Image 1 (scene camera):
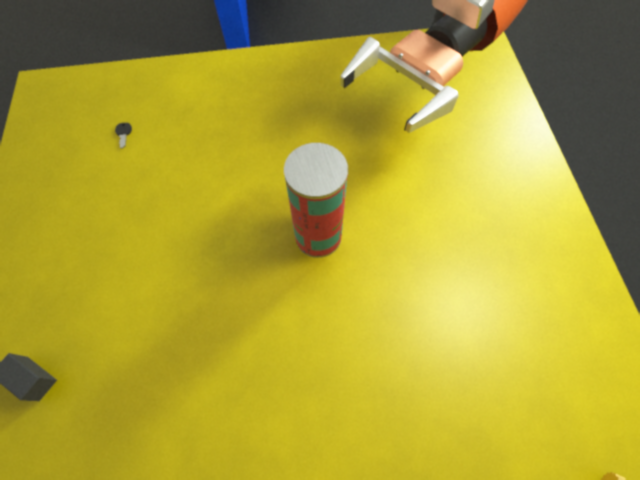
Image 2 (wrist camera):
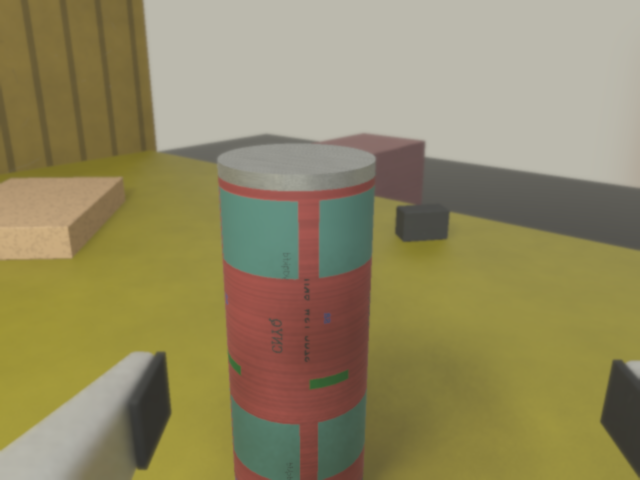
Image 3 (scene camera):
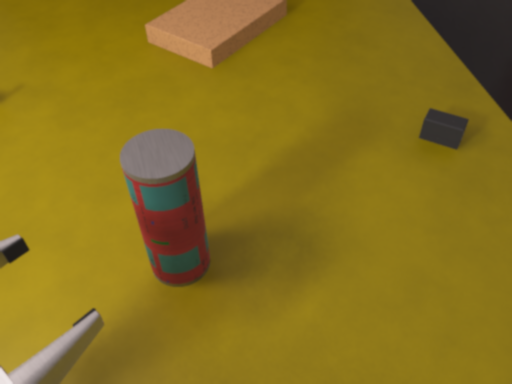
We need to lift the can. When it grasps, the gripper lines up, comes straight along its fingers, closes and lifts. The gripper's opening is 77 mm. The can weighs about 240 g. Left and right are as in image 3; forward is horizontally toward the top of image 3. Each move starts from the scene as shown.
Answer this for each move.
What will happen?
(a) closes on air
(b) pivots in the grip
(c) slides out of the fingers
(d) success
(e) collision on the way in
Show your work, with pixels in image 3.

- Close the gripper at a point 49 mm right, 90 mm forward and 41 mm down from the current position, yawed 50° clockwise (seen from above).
Open fingertips: [157, 249] and [172, 176]
Their height above the table: 72 mm
Way in: clear.
The fingers overlap it by 23 mm from their tips.
Width at the pads: 51 mm
Once gripped, the pads press on it about 5° from head-on.
Weight: about 240 g
Center of mass: [170, 213]
The pads can hold that.
Answer: d

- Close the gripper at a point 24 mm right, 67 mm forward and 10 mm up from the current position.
Open fingertips: [83, 162] and [151, 214]
Their height above the table: 123 mm
Way in: clear.
Between the pads: nothing. They close 10 mm short of it.
Answer: a

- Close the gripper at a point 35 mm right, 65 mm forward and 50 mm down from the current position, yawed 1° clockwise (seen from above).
Open fingertips: [115, 216] and [177, 269]
Their height above the table: 64 mm
Way in: clear.
Between the pads: nothing. They close 4 mm short of it.
Answer: a
